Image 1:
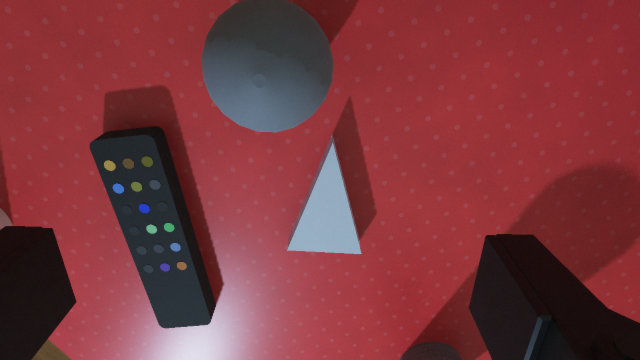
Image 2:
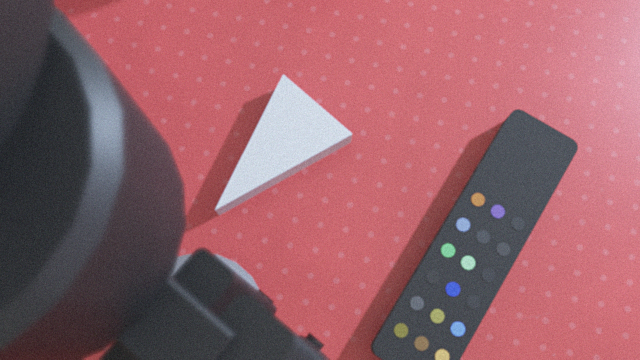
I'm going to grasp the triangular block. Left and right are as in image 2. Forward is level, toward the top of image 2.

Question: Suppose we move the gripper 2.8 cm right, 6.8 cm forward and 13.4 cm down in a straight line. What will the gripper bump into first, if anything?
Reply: Nothing
